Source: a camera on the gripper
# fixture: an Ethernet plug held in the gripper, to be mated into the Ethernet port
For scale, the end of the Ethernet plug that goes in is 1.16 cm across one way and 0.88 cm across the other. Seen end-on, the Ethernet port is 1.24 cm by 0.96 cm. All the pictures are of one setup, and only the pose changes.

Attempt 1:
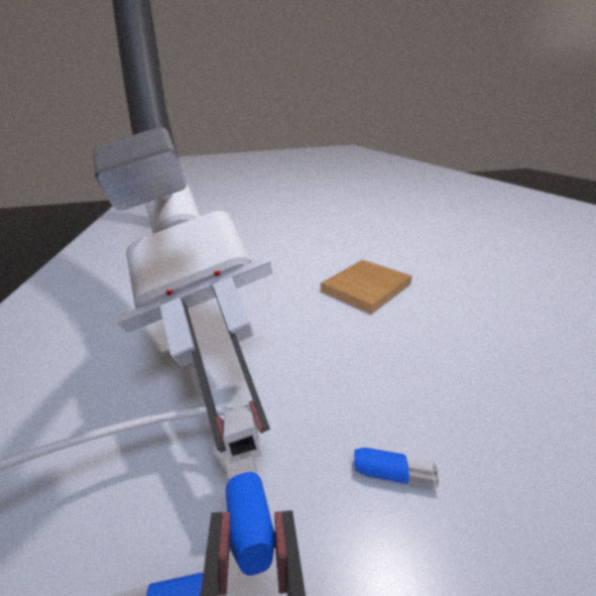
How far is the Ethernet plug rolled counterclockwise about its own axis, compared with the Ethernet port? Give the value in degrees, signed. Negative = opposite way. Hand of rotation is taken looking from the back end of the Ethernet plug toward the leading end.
-7
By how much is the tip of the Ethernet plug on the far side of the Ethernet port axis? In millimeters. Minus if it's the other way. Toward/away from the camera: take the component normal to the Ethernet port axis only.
-7
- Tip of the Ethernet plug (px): (239, 461)
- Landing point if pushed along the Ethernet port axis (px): (238, 431)
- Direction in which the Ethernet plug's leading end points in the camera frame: [-0.16, 0.03, 0.99]

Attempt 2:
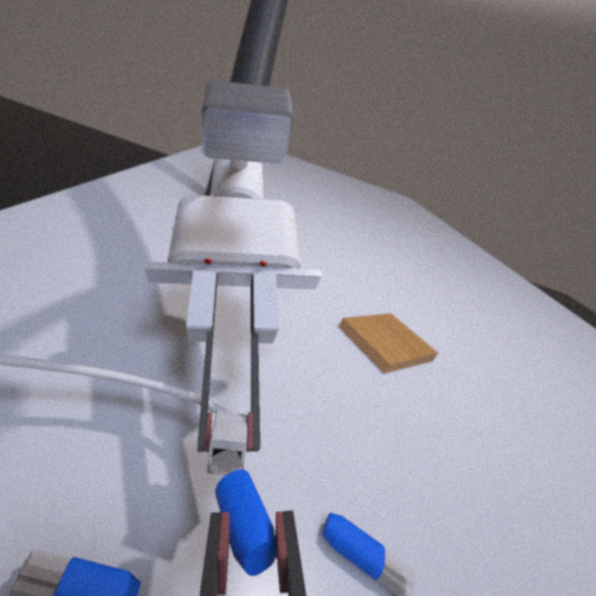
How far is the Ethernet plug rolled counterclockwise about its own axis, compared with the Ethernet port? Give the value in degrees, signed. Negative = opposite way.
22
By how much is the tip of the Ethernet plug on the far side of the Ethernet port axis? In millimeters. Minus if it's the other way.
-2
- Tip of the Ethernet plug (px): (223, 458)
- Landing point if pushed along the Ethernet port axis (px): (223, 454)
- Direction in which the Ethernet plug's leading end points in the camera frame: [-0.35, -0.04, 0.94]

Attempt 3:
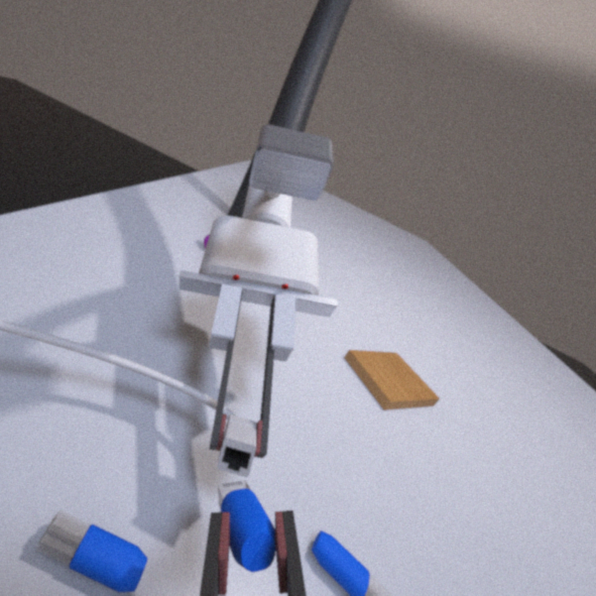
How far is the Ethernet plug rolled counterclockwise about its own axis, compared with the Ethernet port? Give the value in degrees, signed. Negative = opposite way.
16
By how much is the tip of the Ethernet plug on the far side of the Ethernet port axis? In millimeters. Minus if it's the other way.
2
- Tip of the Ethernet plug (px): (231, 491)
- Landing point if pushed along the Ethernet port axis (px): (235, 461)
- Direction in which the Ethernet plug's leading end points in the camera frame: [-0.24, 0.31, 0.92]

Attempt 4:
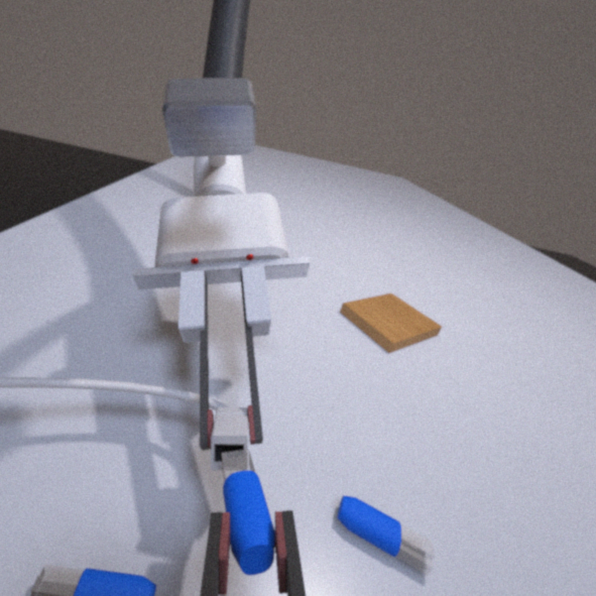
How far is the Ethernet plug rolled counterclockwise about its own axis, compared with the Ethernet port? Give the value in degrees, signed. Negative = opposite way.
1
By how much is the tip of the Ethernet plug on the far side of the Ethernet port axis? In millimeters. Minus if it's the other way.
1
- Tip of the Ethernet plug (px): (235, 458)
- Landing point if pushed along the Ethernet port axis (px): (235, 456)
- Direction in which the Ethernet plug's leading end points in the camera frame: [-0.21, -0.02, 0.98]

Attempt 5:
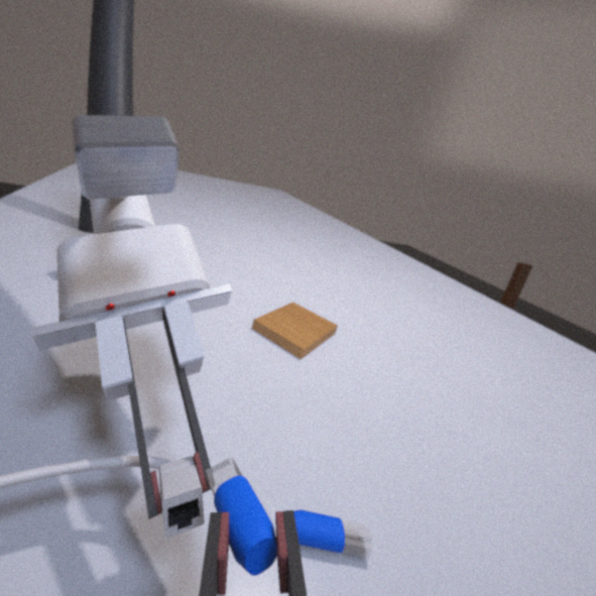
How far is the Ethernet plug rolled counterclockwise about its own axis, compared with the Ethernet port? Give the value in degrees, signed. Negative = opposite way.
9
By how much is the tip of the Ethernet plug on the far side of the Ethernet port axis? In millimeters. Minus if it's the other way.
-8
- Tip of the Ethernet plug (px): (220, 470)
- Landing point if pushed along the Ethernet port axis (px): (220, 470)
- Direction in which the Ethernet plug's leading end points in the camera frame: [-0.37, 0.08, 0.92]

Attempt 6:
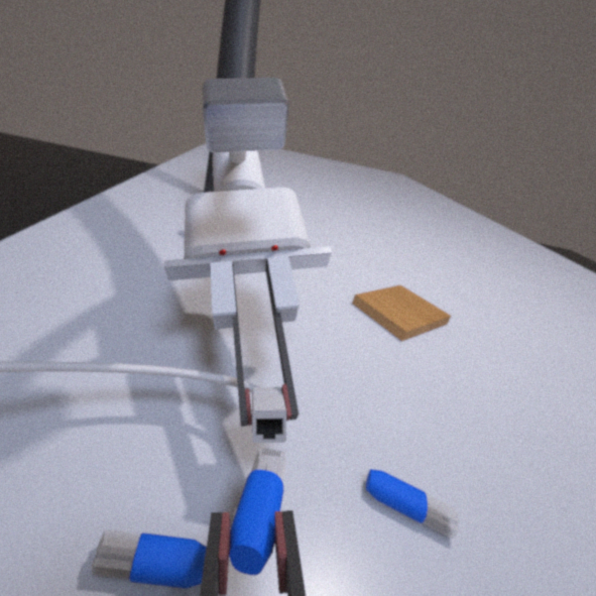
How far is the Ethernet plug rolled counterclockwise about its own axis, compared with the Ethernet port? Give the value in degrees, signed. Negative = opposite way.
0
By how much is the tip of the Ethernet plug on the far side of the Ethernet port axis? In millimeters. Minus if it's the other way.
6
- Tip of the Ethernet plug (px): (272, 456)
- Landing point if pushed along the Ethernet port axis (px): (270, 438)
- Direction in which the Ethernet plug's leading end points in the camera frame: [0.23, -0.04, 0.97]

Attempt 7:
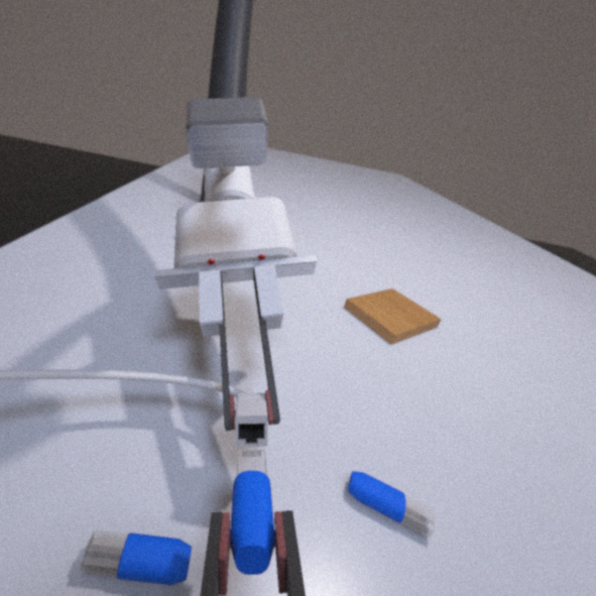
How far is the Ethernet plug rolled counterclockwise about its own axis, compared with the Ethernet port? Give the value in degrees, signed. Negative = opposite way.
0
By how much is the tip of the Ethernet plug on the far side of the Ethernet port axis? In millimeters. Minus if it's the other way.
0
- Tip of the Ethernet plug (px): (251, 457)
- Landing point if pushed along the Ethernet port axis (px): (251, 431)
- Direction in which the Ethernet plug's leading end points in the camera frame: [-0.02, -0.01, 1.00]

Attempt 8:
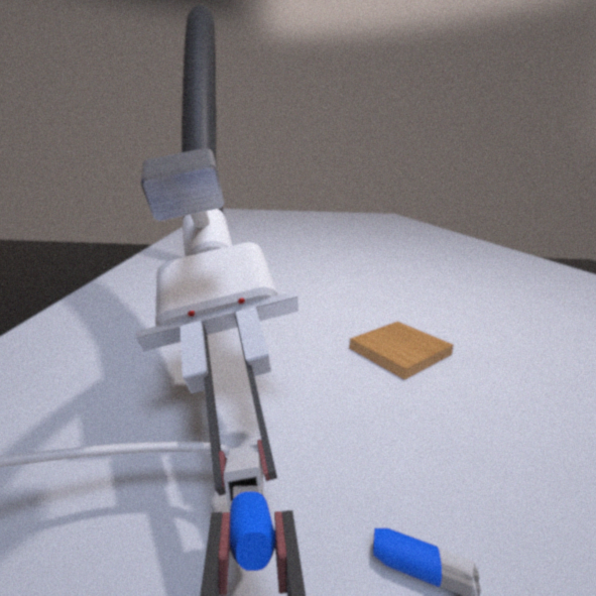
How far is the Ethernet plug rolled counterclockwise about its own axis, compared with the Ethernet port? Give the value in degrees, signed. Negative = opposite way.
-9
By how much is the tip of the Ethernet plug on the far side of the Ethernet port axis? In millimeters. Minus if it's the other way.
-1
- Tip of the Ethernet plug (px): (247, 495)
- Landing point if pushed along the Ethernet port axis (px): (248, 486)
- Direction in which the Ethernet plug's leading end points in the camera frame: [-0.07, 0.37, 0.93]
